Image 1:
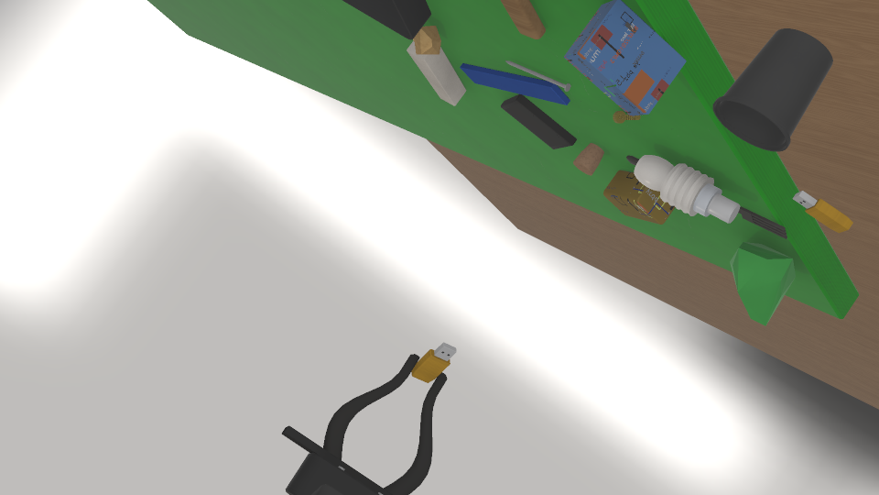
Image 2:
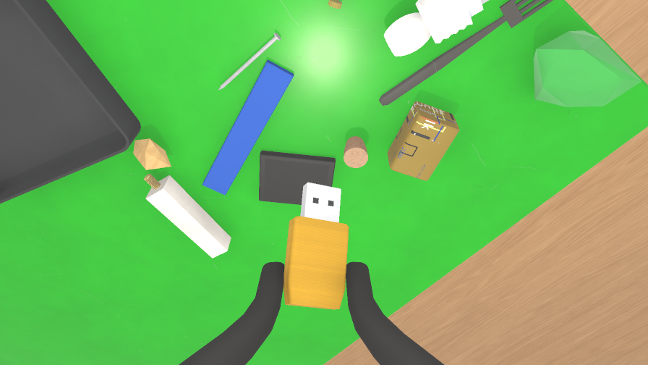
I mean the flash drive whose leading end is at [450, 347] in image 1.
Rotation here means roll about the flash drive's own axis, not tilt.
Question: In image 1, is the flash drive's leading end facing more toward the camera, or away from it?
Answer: Toward

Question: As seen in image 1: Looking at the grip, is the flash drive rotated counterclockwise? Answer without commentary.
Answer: Yes
